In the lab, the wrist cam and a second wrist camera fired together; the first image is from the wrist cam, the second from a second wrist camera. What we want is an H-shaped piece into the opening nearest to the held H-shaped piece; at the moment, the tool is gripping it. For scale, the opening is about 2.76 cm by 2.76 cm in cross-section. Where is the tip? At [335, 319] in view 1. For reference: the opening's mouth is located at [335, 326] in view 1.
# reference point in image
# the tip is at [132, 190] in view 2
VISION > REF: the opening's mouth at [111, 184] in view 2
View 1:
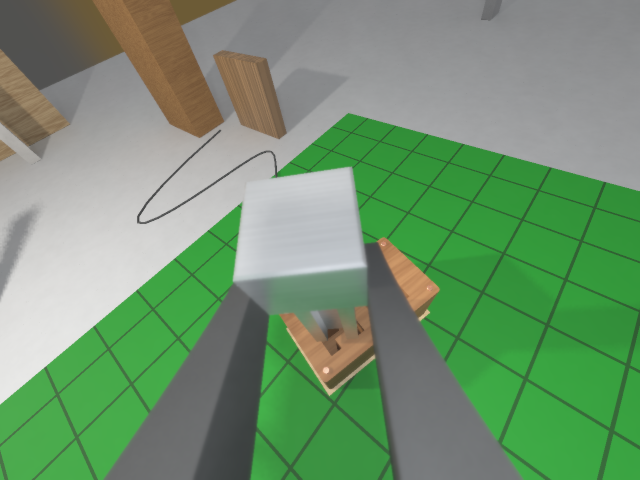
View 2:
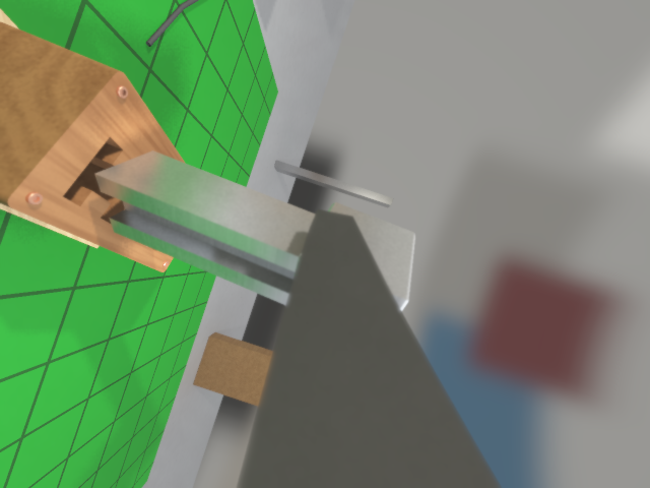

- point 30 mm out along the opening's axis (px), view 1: [333, 311]
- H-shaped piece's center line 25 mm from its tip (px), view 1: [331, 307]
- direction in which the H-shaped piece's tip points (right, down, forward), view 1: [0.15, 0.50, 0.86]
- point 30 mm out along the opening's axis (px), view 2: [177, 212]
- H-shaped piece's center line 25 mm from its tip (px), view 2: [185, 211]
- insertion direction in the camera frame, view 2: [-0.92, -0.39, 0.03]
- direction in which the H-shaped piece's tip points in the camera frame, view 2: [-0.92, -0.37, 0.09]
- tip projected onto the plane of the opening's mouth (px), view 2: [116, 183]
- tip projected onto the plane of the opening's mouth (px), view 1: [336, 322]
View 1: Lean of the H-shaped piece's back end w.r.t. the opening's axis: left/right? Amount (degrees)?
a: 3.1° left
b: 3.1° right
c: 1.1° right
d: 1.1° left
a
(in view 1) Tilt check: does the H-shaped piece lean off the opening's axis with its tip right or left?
right
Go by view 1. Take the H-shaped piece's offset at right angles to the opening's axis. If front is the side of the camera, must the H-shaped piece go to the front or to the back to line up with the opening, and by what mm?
To the front, 2.2 mm.
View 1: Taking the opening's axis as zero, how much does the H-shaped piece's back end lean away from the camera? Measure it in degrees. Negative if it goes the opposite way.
-1.5
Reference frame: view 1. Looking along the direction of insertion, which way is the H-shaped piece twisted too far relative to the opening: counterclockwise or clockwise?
clockwise
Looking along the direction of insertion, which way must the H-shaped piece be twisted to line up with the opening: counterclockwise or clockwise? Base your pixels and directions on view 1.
counterclockwise
